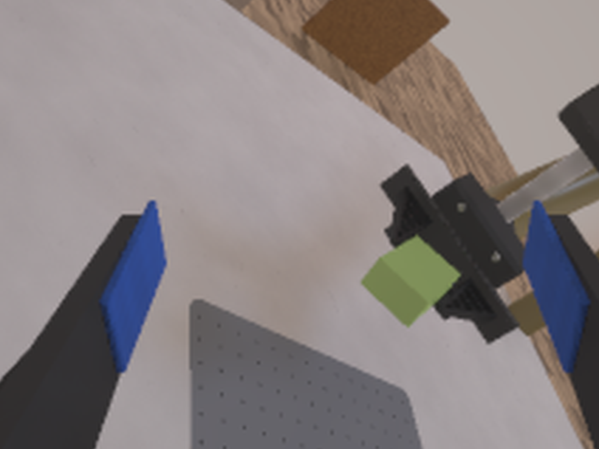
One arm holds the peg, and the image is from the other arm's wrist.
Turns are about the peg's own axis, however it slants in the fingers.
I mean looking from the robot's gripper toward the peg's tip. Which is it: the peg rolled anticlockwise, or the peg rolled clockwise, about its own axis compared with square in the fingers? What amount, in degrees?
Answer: Clockwise, 15.4°
